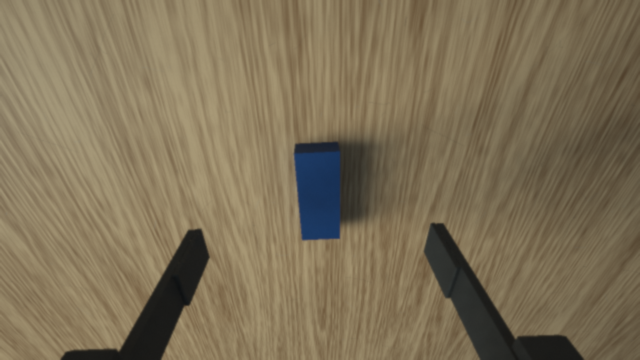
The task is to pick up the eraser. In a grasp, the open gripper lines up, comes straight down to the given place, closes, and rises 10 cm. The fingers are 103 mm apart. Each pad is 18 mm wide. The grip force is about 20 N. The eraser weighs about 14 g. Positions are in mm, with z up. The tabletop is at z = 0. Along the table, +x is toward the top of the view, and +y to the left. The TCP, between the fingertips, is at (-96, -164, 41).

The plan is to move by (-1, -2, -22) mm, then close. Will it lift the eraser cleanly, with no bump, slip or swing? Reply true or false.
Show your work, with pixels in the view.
Open fingertips: (224, 214) and (416, 210)
Their height above the table: 19 mm
Way in: clear.
Between the pads: nothing. They close 6 mm short of it.
Answer: false

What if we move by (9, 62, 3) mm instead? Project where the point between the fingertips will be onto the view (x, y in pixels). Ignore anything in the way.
(177, 231)
